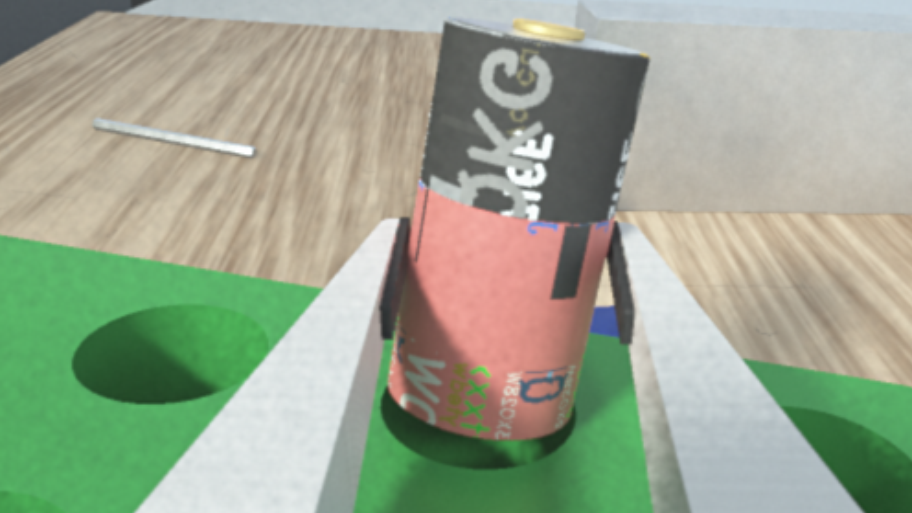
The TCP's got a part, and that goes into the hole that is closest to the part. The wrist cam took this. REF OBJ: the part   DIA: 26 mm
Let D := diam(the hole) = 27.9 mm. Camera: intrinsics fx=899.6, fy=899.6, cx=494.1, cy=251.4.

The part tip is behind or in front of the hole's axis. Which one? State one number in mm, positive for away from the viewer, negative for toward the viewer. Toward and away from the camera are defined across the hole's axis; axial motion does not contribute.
-0.6
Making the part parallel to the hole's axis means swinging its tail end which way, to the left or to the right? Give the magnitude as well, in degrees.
6° left
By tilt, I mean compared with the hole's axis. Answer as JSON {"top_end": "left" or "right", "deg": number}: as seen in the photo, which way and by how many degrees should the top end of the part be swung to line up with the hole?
{"top_end": "left", "deg": 6}
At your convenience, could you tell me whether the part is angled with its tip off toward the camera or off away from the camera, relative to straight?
Toward
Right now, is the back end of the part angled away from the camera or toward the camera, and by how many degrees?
Away from the camera, 9 degrees
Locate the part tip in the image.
(479, 394)
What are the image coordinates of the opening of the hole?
(478, 405)
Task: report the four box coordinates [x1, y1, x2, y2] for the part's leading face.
[388, 354, 570, 442]
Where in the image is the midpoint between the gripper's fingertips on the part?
(508, 233)
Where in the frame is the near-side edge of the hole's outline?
(473, 469)
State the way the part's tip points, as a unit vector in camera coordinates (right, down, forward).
[-0.17, 0.94, 0.29]
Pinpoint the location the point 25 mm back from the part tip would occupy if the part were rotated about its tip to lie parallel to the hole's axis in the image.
(492, 233)
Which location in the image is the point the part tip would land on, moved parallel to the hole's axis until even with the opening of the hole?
(478, 408)
